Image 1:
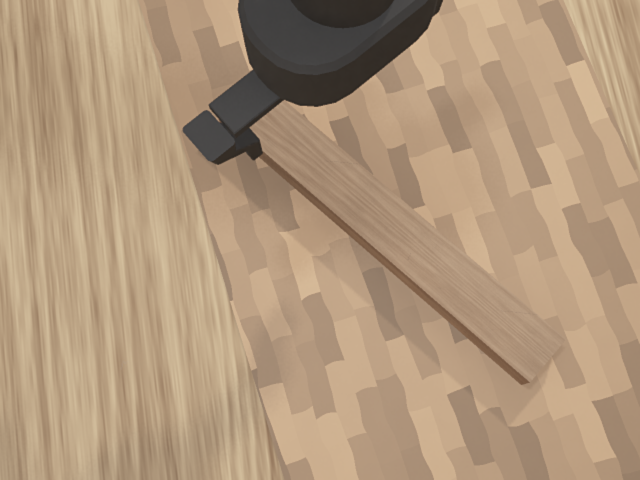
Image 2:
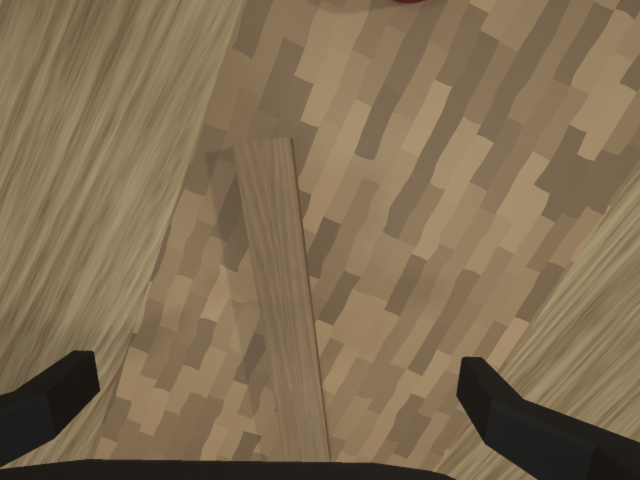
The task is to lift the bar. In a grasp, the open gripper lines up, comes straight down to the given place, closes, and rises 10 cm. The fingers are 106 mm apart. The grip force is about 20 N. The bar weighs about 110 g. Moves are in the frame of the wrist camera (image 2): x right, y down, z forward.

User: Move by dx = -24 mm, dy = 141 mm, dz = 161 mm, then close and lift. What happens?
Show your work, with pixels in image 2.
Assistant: Open fingertips: [206, 467] and [340, 468]
Their height above the table: 10 mm
Way in: clear.
The fingers overlap it by 12 mm from their tips.
Width at the pads: 32 mm
Once gripped, the pads press on it head-on.
Weight: about 110 g
Center of mass: [290, 325], 123 mm horizontally from the middle of where it's gripped
The pads can hold that.
Answer: It's held firmly, and lifts cleanly.

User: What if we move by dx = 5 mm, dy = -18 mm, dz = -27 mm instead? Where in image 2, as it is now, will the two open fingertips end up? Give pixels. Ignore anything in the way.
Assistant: [31, 340] and [540, 349]
